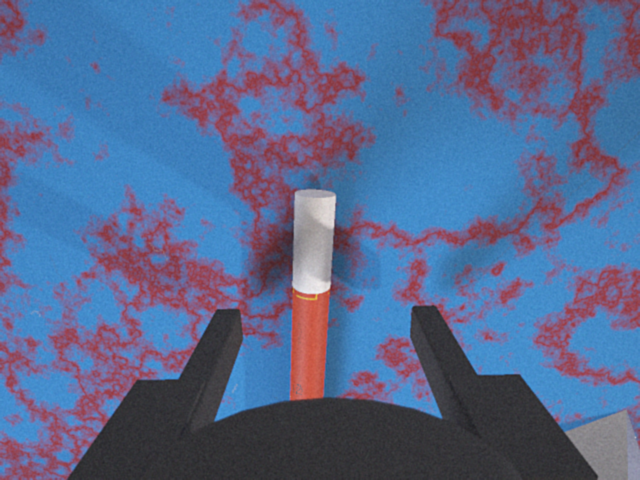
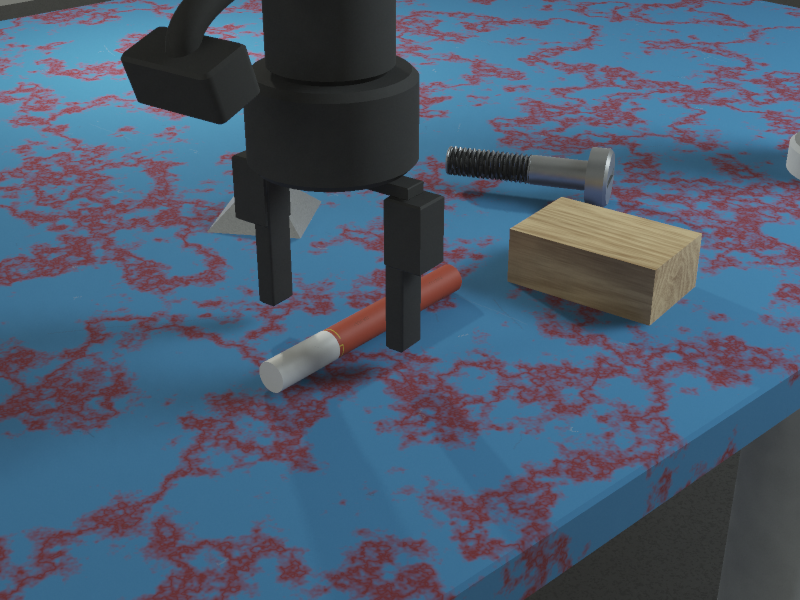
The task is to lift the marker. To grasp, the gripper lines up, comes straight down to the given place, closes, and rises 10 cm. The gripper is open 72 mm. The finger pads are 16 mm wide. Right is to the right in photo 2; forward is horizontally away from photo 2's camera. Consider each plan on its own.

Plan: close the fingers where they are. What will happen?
It slips out of the fingers as they lift.

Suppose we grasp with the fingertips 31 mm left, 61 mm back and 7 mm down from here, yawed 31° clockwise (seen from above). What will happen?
A finger catches its edge, and pushes it aside.

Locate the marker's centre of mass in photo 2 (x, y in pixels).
(367, 324)

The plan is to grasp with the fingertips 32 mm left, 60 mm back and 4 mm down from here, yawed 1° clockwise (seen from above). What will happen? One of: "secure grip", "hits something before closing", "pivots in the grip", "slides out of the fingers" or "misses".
misses

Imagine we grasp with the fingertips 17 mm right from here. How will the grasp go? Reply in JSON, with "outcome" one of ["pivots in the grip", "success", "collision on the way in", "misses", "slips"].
{"outcome": "slips"}

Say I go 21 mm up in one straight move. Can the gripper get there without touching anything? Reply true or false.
true

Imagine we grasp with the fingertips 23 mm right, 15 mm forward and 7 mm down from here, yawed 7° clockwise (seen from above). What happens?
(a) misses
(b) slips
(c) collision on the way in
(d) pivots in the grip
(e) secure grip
e

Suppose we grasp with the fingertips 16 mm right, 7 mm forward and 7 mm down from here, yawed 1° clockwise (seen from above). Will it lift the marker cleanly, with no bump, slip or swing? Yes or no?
Yes
